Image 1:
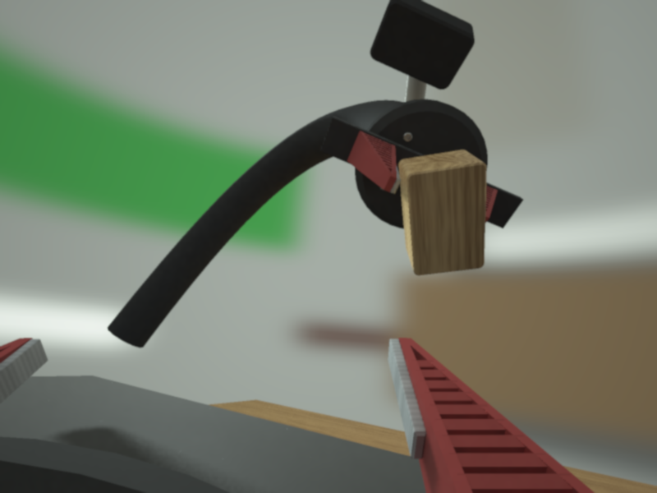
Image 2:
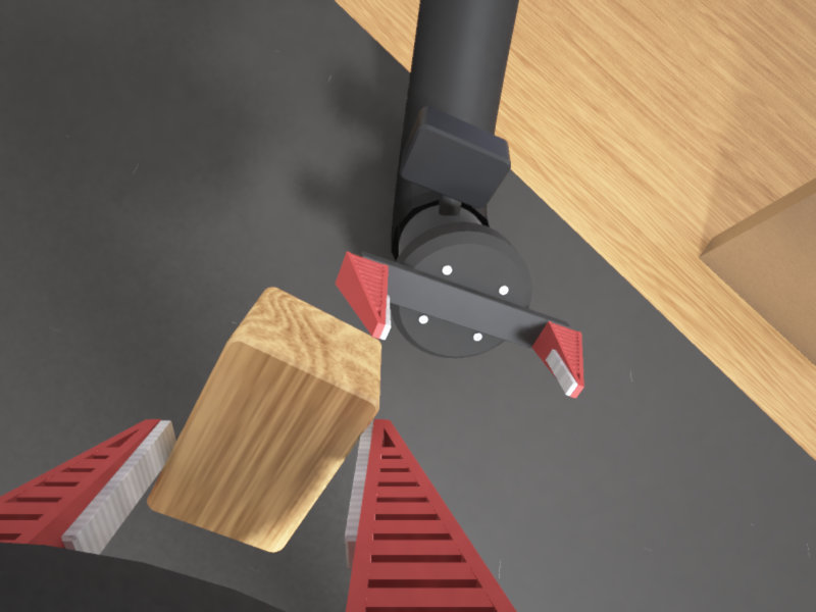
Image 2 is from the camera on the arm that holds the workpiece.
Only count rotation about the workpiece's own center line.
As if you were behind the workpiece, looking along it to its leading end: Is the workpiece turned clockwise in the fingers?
Yes
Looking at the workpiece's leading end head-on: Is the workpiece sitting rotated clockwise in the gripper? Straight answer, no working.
No
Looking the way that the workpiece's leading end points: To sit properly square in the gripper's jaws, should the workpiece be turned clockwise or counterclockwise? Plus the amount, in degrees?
Counterclockwise, 31 deg
